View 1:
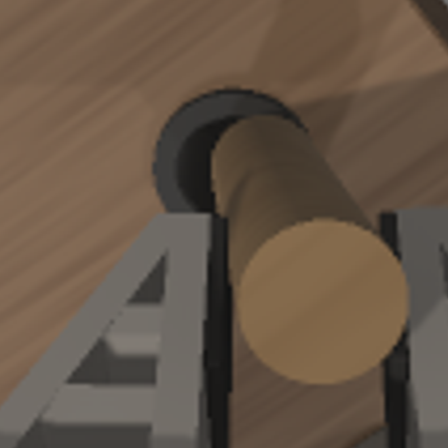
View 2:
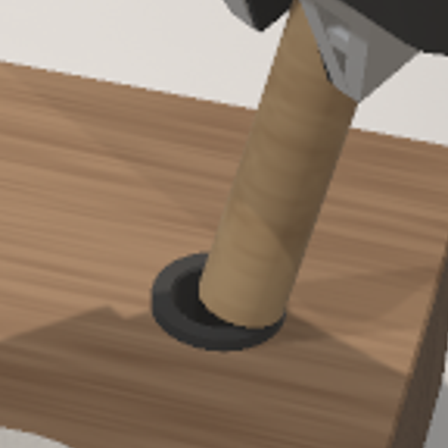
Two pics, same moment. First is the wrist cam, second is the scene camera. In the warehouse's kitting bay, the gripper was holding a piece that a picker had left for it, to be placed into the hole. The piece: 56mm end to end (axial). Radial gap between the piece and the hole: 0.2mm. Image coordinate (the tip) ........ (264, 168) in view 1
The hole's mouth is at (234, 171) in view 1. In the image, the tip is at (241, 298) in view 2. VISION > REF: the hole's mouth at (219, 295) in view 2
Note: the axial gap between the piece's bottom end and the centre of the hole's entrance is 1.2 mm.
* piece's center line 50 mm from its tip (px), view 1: (313, 280)
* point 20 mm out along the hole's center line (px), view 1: (226, 249)
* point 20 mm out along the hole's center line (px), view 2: (230, 161)
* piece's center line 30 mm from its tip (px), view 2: (313, 90)
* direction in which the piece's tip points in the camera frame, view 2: [-0.16, 0.79, 0.60]
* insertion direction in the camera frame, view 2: [0.04, 0.77, 0.63]
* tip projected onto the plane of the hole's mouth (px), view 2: (240, 306)
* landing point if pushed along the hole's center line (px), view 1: (265, 164)
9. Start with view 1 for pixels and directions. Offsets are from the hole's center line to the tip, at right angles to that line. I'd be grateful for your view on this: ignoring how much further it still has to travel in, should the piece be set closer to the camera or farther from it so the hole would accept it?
farther
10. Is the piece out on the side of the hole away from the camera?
No
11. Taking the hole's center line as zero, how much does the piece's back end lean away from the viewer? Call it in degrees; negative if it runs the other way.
-11.2
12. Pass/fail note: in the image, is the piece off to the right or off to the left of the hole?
Off to the right
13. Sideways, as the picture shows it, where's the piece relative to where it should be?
Too far right
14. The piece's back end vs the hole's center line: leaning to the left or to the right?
right
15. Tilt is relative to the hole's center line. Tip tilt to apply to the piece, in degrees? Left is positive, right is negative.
-3.6°
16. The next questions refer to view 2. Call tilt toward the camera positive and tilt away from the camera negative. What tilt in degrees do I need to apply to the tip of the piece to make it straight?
-4.2°
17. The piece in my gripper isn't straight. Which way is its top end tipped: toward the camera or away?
Away from the camera.
